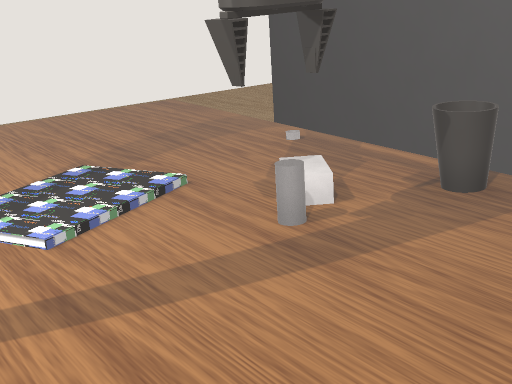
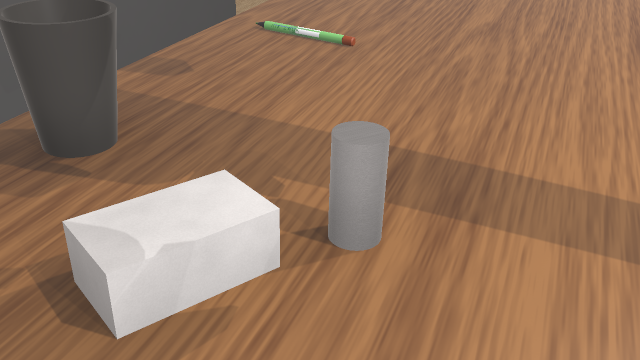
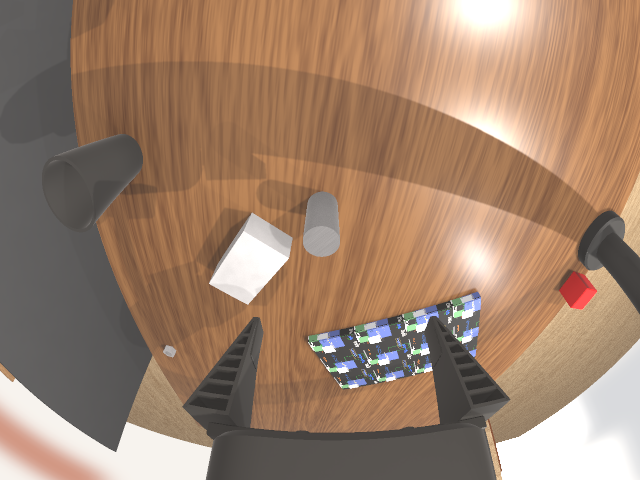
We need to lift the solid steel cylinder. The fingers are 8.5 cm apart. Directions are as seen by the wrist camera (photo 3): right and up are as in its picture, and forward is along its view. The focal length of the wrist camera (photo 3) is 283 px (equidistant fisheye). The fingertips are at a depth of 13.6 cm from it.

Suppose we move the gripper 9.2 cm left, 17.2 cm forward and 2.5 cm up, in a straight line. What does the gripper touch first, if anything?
The solid steel block

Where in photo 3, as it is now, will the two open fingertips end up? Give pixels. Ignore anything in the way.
(213, 255) and (286, 256)

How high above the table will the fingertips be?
-1.7 cm

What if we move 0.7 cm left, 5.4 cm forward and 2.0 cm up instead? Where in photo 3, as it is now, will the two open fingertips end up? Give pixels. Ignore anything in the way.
(266, 274) and (390, 274)

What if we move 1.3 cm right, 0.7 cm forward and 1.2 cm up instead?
(288, 299) and (445, 297)
